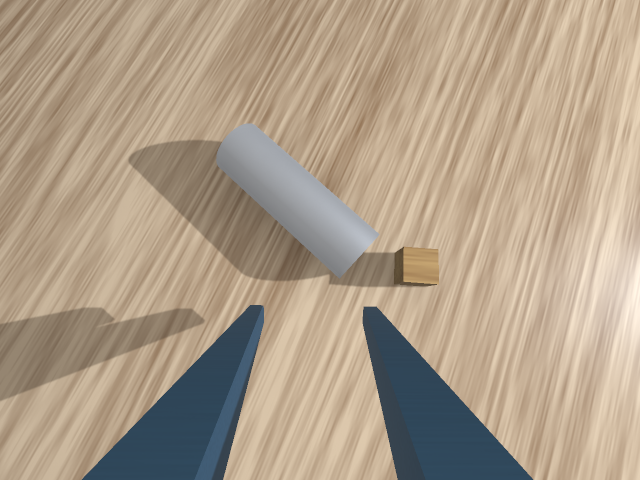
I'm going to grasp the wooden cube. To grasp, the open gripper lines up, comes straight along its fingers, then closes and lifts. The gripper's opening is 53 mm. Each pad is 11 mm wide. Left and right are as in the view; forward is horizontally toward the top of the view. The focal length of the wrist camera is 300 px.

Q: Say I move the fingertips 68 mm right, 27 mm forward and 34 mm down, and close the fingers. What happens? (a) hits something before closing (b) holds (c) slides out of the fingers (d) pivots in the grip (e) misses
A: b

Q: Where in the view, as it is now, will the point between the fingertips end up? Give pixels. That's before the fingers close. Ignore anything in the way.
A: (415, 271)
